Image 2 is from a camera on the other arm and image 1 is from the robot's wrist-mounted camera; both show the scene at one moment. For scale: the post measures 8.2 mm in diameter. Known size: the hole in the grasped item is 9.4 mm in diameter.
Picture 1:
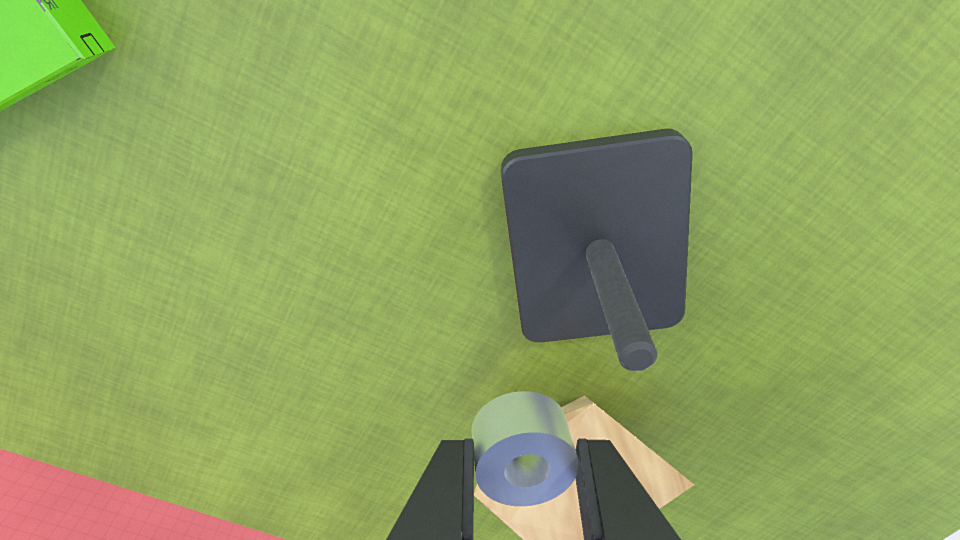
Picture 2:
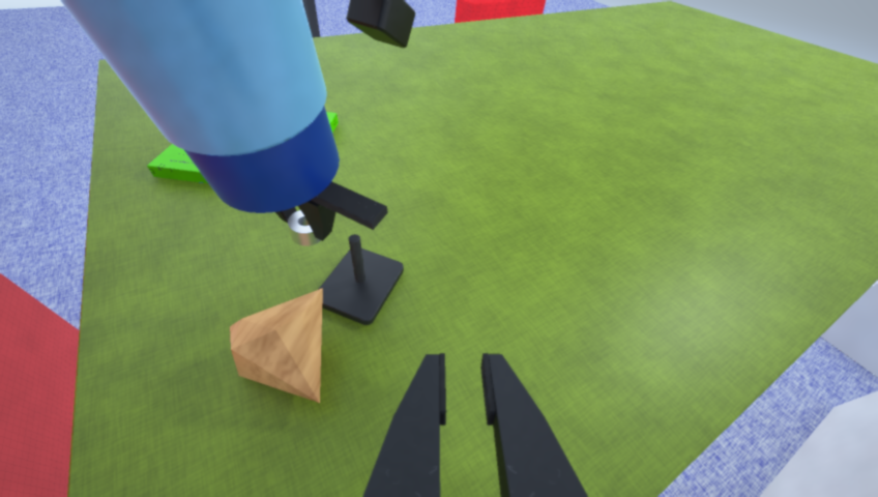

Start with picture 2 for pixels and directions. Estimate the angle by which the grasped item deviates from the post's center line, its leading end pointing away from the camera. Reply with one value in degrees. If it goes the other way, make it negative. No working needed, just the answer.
1.9

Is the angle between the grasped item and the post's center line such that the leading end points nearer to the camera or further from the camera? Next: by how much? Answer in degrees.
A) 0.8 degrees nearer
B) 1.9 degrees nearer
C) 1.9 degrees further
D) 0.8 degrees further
C

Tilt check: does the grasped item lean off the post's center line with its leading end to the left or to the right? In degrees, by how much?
4.7 degrees left

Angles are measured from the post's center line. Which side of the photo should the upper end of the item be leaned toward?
The left.
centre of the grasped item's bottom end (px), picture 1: (518, 427)
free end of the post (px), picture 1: (639, 360)
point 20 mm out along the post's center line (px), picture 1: (665, 431)
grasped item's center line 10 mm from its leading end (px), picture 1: (525, 462)
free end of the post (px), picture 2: (354, 237)
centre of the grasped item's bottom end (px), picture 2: (307, 234)
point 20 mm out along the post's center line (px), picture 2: (350, 215)
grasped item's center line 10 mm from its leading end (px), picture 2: (305, 223)
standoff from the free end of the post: 2.8 mm
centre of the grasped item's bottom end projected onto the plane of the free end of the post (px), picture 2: (308, 237)
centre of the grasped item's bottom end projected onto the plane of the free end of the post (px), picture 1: (518, 418)

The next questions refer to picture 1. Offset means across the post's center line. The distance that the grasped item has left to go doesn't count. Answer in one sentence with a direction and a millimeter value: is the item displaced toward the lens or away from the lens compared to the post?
It is displaced 10.6 mm away from the lens.

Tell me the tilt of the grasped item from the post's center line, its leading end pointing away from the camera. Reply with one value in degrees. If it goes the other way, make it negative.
1.2
